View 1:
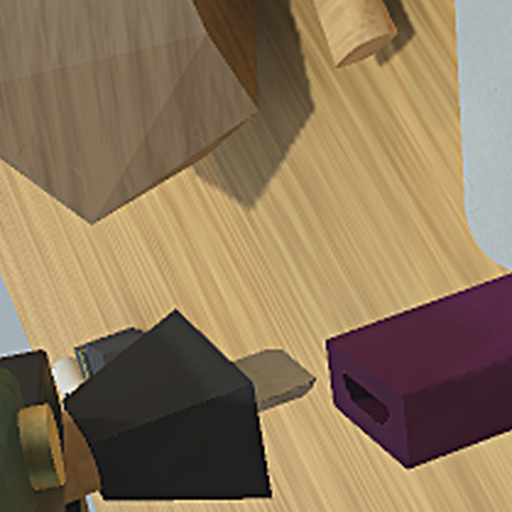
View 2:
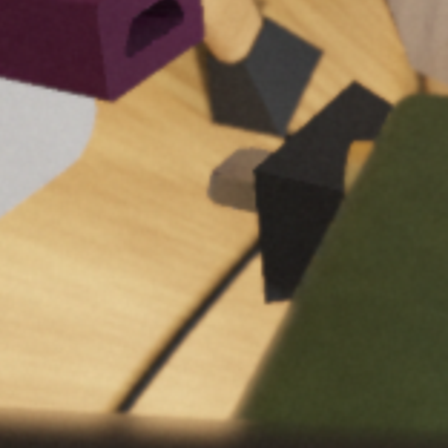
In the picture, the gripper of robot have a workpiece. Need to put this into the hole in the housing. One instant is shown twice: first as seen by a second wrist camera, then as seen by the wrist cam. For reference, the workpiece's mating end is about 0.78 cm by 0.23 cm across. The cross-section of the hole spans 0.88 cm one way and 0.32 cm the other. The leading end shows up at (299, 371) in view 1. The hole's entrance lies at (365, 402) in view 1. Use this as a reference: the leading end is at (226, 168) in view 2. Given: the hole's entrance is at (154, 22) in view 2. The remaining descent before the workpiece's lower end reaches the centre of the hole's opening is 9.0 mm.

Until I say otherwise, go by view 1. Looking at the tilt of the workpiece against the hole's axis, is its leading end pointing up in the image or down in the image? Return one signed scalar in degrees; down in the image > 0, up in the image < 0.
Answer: 0

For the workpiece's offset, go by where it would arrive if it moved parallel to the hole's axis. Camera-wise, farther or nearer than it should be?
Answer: Nearer

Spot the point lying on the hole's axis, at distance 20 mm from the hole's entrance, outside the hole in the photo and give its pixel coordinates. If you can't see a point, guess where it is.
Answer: (189, 467)

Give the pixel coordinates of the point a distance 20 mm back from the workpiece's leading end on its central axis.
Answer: (103, 442)

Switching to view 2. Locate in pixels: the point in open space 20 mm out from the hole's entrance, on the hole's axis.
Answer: (365, 64)

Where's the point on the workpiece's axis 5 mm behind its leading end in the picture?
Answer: (278, 180)

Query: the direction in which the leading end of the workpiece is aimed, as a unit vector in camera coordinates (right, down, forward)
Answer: [-0.95, -0.20, 0.26]

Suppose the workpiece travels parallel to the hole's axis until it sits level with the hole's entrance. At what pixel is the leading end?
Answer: (134, 148)

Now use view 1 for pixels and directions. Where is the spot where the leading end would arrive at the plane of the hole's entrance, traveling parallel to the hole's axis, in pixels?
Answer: (384, 340)
